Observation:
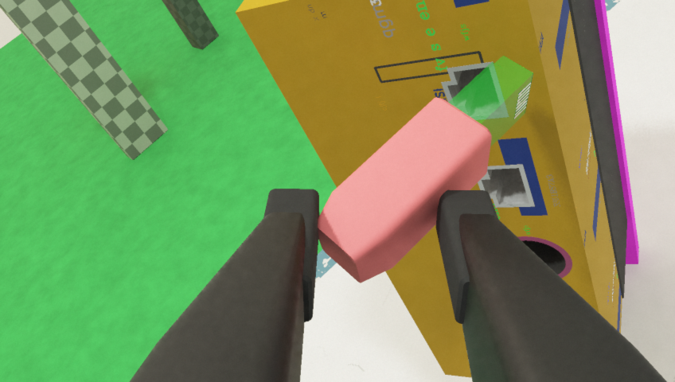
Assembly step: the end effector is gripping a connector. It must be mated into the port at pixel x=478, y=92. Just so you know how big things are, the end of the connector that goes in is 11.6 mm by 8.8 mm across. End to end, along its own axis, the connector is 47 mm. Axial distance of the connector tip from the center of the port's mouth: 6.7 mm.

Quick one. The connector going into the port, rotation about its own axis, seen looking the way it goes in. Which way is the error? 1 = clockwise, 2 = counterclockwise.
1
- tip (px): [515, 84]
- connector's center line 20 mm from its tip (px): [444, 152]

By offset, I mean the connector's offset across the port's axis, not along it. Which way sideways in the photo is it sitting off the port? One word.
right

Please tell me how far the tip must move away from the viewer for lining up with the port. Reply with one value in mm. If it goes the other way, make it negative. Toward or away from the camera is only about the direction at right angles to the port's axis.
9.6

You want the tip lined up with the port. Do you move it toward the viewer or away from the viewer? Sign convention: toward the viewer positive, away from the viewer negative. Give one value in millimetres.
-9.6
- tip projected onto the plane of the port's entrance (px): [520, 62]

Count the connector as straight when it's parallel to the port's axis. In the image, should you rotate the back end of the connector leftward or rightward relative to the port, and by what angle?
Rightward, 28°
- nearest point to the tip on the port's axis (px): [472, 114]

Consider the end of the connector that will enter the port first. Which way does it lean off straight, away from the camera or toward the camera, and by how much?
Toward the camera, 13°
